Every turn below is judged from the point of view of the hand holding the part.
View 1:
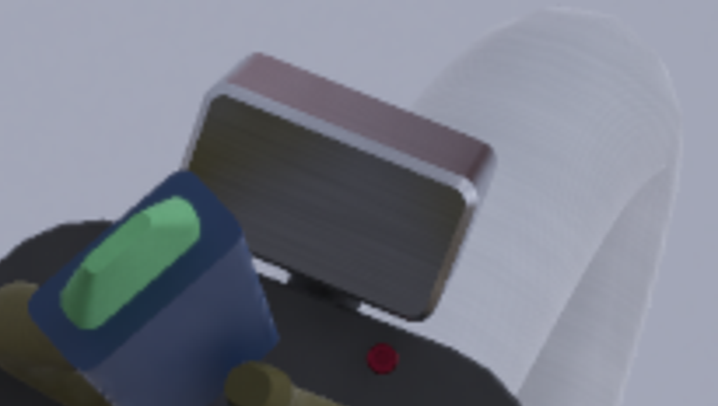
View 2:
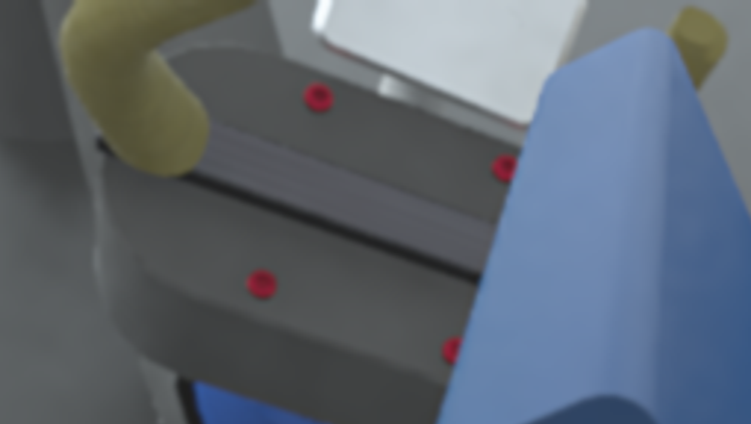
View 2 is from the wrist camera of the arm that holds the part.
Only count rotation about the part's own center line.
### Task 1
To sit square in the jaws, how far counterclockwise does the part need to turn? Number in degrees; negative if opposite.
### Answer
-26

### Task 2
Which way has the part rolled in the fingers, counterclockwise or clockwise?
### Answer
counterclockwise

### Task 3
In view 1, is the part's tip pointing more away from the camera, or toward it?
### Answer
toward
